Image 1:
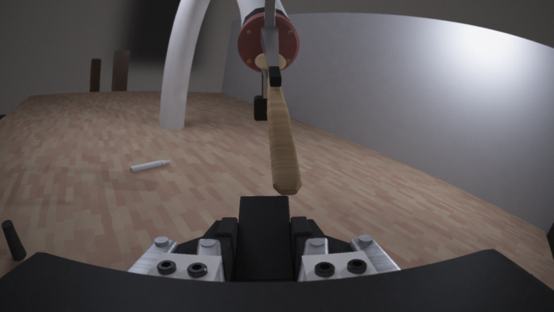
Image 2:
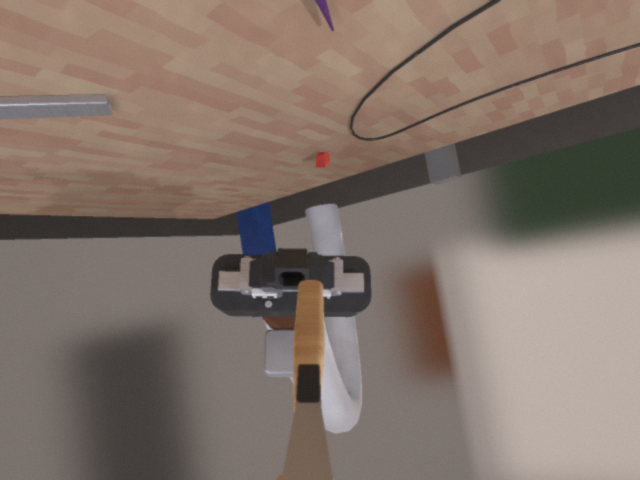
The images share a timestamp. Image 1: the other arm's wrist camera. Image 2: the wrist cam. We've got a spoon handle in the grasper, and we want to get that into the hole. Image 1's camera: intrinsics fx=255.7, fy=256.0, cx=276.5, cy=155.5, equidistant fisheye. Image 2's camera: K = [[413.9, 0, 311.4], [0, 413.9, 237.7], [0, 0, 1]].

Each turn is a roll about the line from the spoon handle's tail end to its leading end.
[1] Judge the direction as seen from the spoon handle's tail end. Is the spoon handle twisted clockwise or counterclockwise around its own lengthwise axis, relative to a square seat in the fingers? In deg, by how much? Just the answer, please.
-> 0.0°
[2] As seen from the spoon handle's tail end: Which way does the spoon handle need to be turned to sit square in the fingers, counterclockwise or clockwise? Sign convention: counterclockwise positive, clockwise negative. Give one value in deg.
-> 0.0
